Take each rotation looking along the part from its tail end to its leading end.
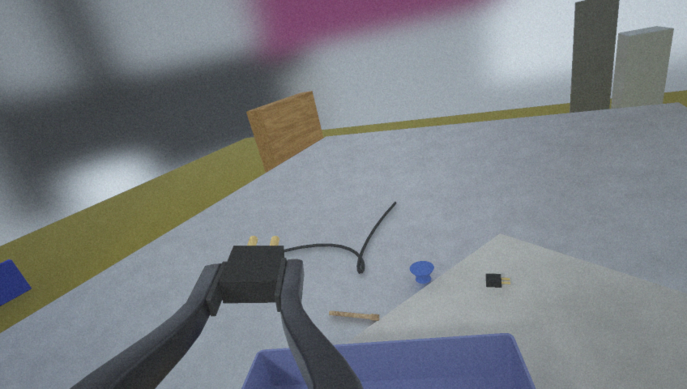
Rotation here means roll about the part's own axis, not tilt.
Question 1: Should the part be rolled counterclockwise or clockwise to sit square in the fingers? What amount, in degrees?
4° counterclockwise
